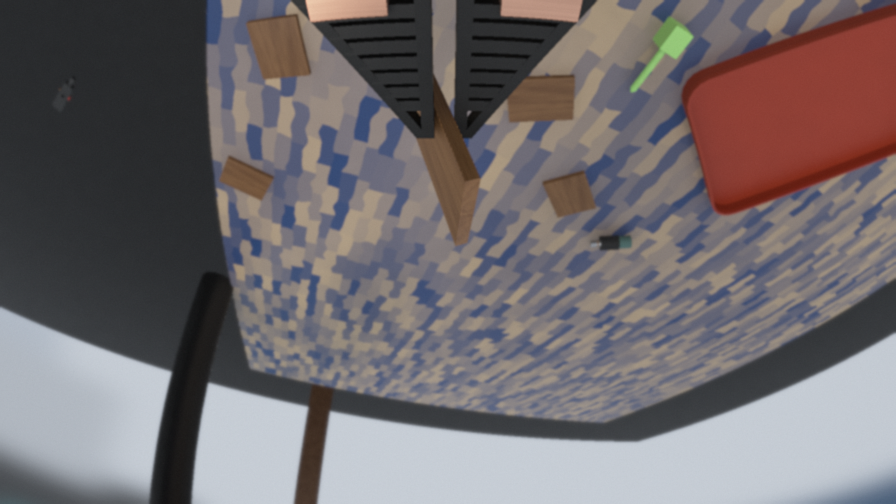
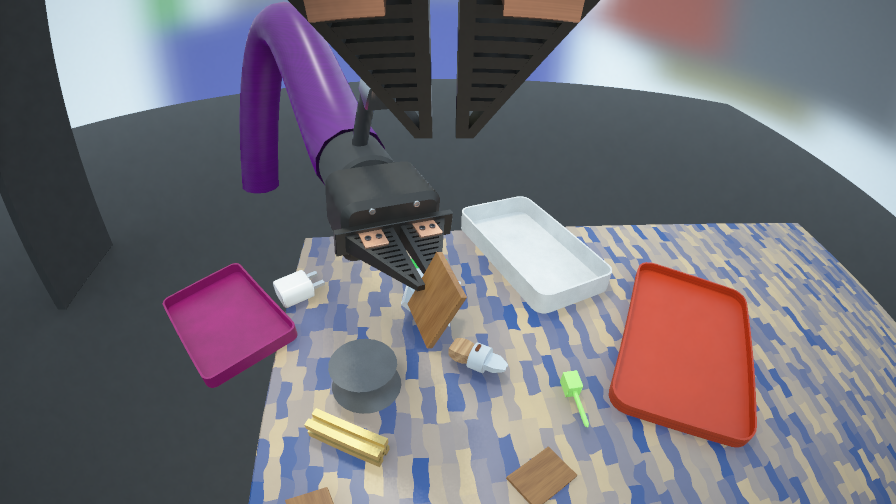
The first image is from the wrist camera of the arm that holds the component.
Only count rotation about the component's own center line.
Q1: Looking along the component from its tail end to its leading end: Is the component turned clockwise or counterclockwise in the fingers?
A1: Counterclockwise

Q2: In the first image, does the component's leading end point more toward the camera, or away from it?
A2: Away
